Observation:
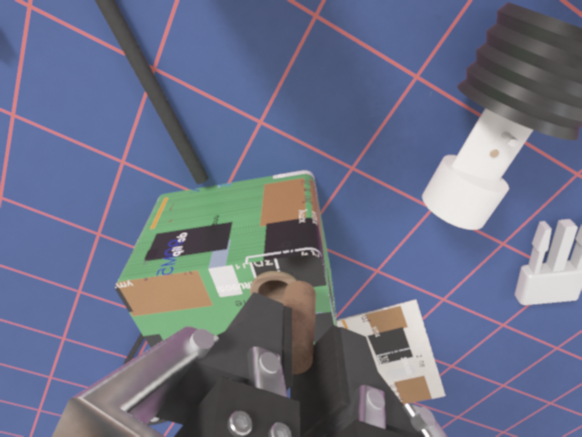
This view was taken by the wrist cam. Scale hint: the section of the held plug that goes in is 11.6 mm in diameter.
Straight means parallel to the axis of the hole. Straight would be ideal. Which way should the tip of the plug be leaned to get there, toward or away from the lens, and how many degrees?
Toward the lens, 6°
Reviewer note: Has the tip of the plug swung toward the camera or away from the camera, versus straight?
The tip has swung 6° away from the camera.
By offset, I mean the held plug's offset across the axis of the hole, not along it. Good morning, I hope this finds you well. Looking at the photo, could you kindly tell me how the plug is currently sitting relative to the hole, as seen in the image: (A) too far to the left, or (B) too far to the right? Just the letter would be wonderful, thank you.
B
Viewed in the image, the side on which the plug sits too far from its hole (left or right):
Right
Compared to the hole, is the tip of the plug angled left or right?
Right.
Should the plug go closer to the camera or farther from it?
Farther
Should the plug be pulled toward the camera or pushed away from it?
pushed
